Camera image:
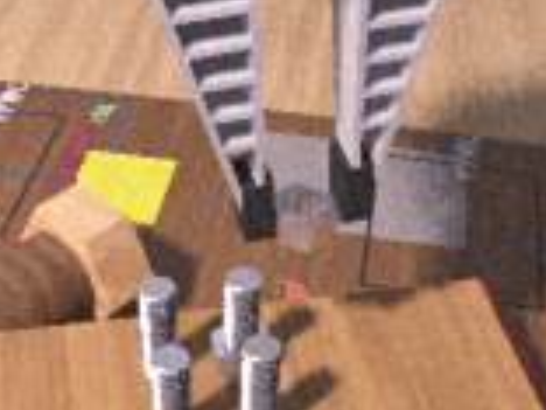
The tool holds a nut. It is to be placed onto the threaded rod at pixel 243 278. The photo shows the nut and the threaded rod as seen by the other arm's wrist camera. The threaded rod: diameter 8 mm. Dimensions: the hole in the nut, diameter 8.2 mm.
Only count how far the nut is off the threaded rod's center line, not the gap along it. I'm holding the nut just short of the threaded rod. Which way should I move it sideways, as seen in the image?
Left.
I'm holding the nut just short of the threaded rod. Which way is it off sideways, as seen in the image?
Right.
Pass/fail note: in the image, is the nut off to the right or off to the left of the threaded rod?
Off to the right
